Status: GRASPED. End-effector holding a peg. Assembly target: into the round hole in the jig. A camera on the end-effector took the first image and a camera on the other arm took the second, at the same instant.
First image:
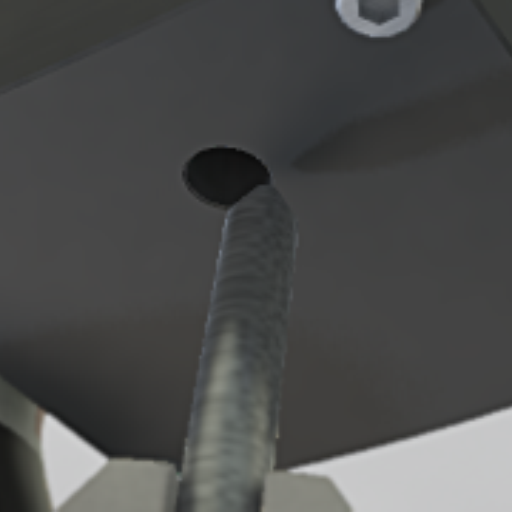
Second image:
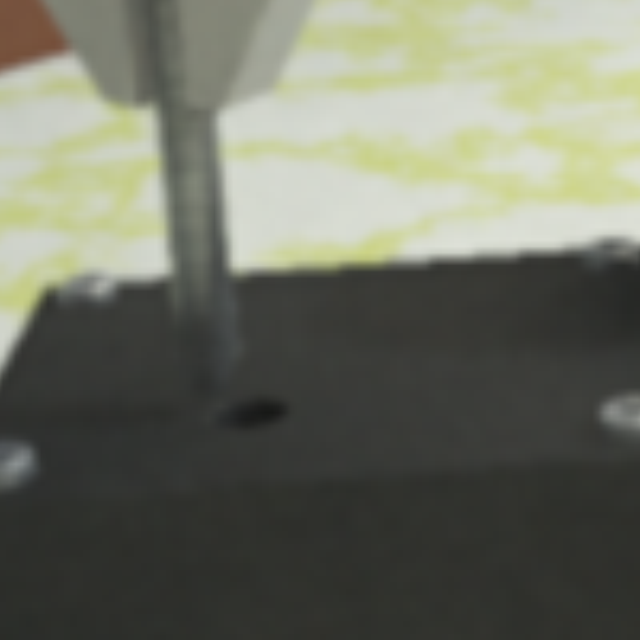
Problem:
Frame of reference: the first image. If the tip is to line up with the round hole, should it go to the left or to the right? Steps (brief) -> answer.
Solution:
Tip at (266, 193), round hole at (228, 179)
Gap along the axis ≈ 2.0 mm
Pushed straight in, it lands at (268, 175)
Its miss has a component of 39.4 px to the right
Scale that way ≈ 12.79 px/mm
Offset = 39.4 / 12.79 = 3.1 mm
Answer: left
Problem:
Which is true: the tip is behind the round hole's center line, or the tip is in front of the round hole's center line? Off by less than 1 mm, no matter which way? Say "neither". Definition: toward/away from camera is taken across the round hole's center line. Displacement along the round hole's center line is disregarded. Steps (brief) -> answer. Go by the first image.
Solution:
The first image: tip at (266, 193), round hole at (228, 179)
The second image: tip at (211, 390), round hole at (248, 413)
Let g be the gap along the axis, d the offset away from the first image's camera, and s the offset to the right in the first image
s ≈ 3.1 mm
In the first image it looks 0.5 mm out along the axis: 0.72 g + 0.7 d - 0.02 s = 0.5
In the second image it looks -3.0 mm across the axis (right is positive): 0.76 d - 0.66 s = -3.0
Solving: g = 2.0 mm, d = -1.3 mm
Answer: in front
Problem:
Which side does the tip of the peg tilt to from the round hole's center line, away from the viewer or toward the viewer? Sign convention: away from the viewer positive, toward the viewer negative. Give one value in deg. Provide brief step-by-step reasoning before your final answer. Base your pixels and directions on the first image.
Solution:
If it were straight, the peg would be seen about 46° from end-on
It's seen about 46° from end-on
Its back end leans 46 - 46 = 0°
Answer: 0
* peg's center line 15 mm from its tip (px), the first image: (244, 344)
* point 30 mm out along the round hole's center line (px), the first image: (170, 506)
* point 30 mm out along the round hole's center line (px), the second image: (219, 90)
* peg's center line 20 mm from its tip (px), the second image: (192, 176)
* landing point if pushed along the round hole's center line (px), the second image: (213, 411)
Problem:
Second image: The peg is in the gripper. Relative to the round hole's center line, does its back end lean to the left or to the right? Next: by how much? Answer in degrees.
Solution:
0°
